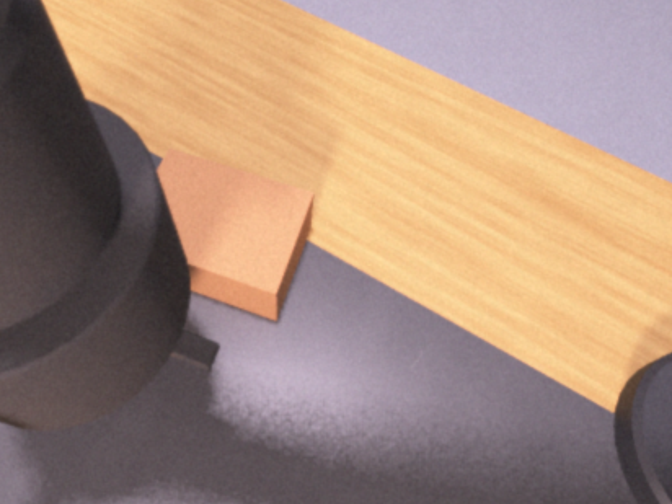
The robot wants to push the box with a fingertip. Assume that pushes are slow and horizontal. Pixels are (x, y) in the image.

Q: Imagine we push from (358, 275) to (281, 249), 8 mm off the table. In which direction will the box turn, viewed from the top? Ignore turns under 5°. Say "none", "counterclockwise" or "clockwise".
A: none
